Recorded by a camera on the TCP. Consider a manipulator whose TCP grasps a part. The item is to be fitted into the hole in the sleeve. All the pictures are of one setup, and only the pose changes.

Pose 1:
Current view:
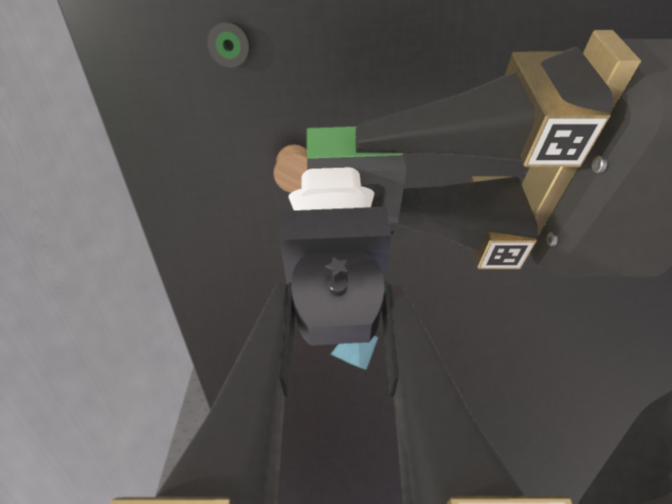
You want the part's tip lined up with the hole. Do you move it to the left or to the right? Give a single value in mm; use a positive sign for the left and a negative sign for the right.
-7.5
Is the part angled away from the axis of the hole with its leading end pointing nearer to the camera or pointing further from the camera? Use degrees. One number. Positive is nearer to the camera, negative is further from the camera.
0
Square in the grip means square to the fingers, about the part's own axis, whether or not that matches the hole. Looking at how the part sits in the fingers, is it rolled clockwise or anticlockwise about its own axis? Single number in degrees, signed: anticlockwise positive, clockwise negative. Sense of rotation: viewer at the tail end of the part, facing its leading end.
0
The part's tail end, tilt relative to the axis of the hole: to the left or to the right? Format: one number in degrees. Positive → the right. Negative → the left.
0
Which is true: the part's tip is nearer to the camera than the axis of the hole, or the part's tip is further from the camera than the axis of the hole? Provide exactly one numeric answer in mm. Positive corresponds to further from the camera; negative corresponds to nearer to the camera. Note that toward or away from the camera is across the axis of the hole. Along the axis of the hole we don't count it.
-9.2
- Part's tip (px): (330, 181)

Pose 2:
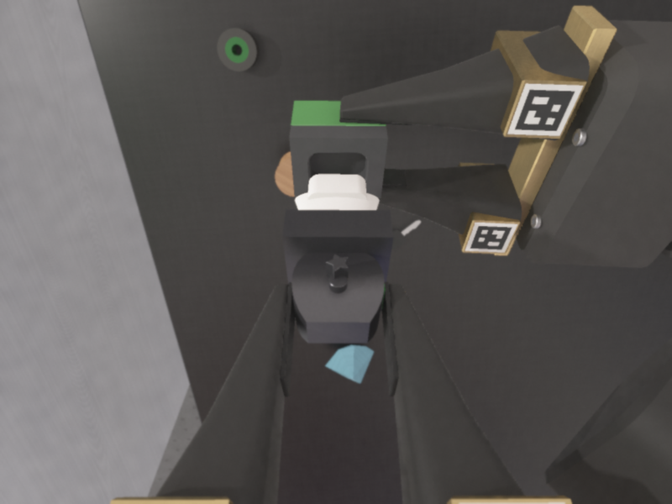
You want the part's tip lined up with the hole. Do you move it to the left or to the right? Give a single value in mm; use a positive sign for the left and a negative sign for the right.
-0.3
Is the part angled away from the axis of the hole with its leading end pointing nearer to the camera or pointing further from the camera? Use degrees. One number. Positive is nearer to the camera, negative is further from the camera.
0
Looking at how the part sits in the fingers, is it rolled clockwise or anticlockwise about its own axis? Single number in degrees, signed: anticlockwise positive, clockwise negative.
-1
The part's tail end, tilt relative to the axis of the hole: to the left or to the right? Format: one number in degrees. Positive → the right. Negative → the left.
0
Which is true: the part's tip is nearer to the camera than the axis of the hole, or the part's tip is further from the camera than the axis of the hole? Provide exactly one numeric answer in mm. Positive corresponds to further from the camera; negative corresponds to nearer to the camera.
+0.4
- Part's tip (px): (337, 188)

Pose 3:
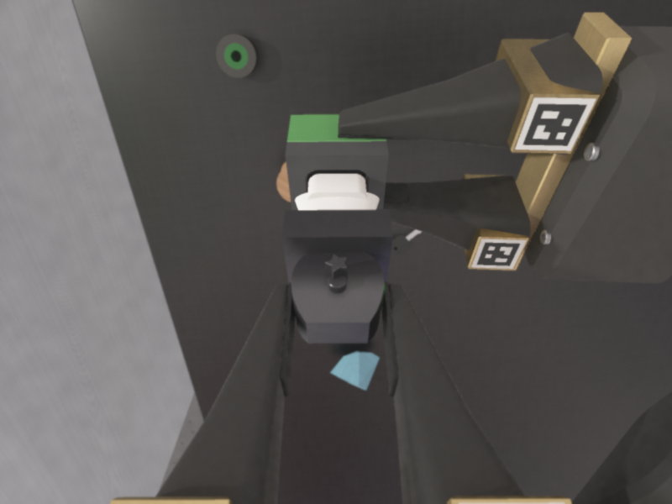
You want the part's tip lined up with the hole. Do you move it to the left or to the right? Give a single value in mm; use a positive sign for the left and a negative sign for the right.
0.0
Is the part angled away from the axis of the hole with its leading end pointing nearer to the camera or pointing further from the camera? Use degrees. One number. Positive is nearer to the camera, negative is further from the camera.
0
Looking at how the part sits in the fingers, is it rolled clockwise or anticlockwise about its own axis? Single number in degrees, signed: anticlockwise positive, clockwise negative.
0
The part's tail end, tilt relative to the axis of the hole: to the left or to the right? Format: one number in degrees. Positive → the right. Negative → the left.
0
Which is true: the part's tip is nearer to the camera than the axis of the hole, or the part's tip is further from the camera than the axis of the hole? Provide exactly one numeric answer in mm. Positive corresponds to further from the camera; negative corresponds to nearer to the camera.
0.0
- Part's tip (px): (337, 187)

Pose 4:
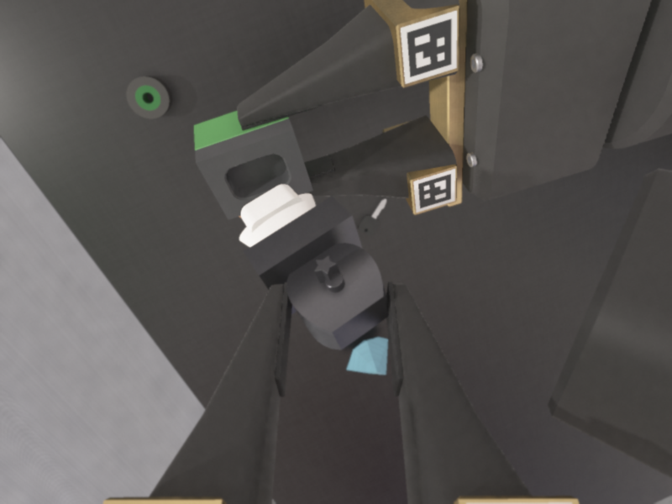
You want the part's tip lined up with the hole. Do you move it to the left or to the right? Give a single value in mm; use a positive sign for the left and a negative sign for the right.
+0.9
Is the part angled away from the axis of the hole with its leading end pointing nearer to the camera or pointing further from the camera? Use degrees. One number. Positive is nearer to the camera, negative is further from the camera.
-2
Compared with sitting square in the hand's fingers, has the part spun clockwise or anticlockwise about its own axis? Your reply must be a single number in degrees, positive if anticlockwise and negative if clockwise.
+16
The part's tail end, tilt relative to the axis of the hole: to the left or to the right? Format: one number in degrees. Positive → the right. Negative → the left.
+16
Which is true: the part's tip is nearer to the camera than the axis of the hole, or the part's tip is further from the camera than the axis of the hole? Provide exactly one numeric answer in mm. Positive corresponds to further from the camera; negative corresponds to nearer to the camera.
+5.2
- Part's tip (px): (268, 207)

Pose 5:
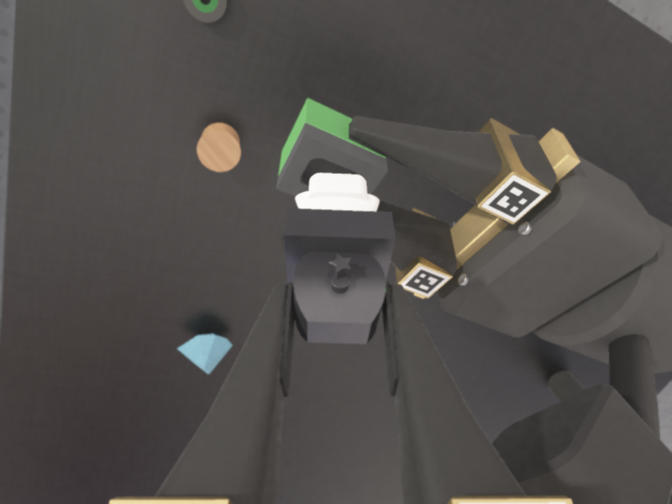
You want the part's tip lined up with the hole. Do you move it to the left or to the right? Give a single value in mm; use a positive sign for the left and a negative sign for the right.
+2.2
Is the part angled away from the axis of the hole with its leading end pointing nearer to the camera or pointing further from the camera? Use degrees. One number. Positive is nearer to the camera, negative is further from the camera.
0
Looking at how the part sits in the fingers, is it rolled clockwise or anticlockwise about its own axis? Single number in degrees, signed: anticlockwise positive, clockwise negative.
-4
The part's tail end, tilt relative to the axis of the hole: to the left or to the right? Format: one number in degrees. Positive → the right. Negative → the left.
0
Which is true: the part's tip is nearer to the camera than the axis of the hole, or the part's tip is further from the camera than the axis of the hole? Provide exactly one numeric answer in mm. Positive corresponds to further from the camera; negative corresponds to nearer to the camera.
-4.7
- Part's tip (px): (337, 187)

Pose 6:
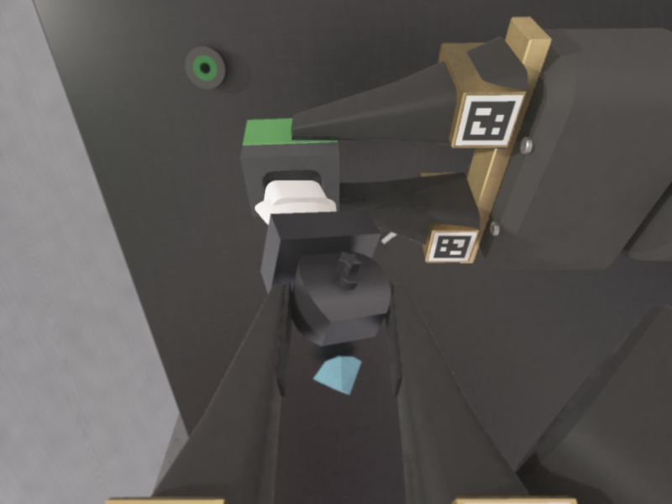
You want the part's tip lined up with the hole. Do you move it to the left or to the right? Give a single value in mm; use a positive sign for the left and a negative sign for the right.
-0.5
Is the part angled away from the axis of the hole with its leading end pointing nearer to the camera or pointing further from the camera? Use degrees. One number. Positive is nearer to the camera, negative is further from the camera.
-2
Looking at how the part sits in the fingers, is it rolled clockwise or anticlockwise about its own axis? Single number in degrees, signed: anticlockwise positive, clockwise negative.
-15
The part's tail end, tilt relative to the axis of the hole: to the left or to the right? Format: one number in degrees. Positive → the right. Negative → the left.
+17
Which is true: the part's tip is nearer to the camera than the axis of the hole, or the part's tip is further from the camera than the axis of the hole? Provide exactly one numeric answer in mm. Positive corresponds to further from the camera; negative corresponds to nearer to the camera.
-2.3
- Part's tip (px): (291, 194)
